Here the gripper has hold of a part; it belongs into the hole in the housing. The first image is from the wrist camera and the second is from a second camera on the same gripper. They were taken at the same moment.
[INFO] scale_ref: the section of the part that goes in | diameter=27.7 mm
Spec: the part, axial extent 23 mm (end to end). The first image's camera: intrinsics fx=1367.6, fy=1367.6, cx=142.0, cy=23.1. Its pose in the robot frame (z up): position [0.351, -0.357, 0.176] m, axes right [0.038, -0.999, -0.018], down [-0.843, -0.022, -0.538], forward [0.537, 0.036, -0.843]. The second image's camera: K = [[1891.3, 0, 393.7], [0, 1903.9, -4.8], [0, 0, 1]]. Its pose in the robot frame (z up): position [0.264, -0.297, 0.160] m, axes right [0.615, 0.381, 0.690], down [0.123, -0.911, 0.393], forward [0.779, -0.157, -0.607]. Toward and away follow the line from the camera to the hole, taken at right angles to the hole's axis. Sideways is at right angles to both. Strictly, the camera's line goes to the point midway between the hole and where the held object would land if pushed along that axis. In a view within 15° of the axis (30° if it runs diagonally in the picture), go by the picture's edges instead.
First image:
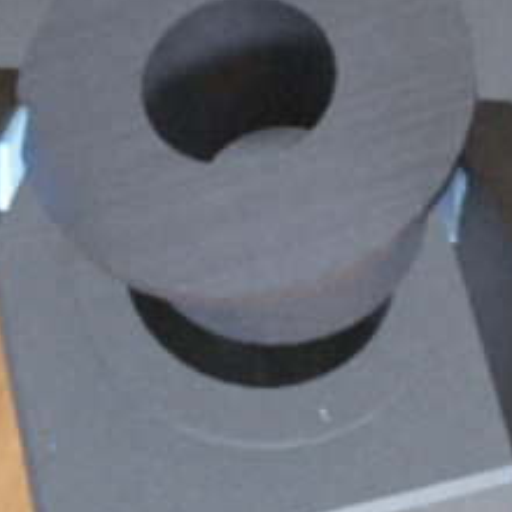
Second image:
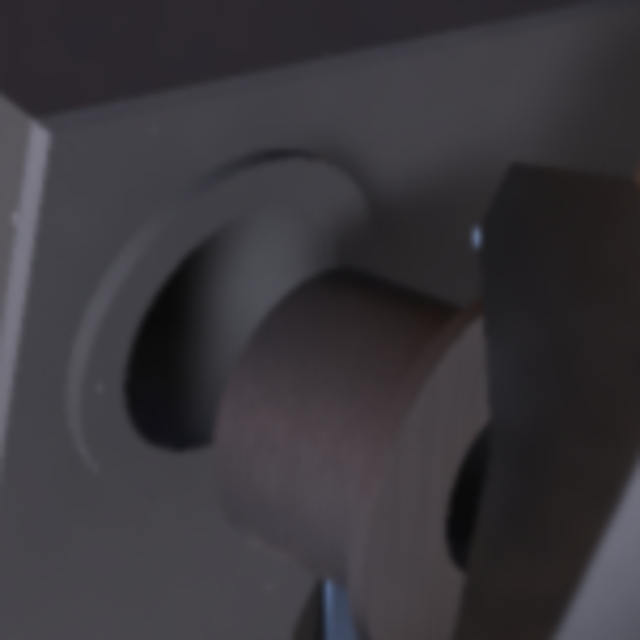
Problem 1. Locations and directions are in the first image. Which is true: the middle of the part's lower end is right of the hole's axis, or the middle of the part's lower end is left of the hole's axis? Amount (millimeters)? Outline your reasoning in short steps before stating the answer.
Leading end at (278, 202), hole at (259, 253)
Gap along the axis ≈ 12.7 mm
Pushed straight in, it lands at (270, 255)
Its miss has a component of 11.1 px right
Scale that way ≈ 9.92 px/mm
Offset = 11.1 / 9.92 = 1.1 mm
Final answer: right, 1.1 mm
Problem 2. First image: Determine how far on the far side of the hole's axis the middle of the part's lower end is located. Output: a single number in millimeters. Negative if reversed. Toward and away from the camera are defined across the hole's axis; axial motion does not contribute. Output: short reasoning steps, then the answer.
The first image: leading end at (278, 202), hole at (259, 253)
The second image: leading end at (313, 406), hole at (235, 329)
Let g be the gap along the axis, d the offset away from the first image's camera, and s the offset to the right in the first image
s ≈ 1.1 mm
In the first image it looks 4.9 mm out along the axis: 0.4 g + 0.92 d - 0.01 s = 4.9
In the second image it looks 10.5 mm out along the axis: 0.81 g + 0.56 d + 0.17 s = 10.5
Solving: g = 12.9 mm, d = -0.3 mm
Final answer: -0.3
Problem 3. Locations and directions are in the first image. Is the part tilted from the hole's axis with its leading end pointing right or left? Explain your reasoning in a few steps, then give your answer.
Leading end at (278, 202)
20 mm back along its center line: (242, 93)
If it were straight, that would be at (294, 96)
The difference has a component of 51.9 px left
At about 12.32 px/mm, that's 51.9 / 12.32 = 4.2 mm
Its tail end leans asin(4.2 / 20) = 12° that way, so its leading end points right
Final answer: right
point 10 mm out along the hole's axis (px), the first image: (265, 211)
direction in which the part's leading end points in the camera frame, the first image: [0.23, 0.55, 0.80]
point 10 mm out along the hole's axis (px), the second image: (301, 381)
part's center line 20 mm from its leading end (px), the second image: (478, 479)
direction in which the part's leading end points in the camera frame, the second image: [-0.77, -0.20, 0.61]
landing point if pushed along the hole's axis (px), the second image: (230, 339)
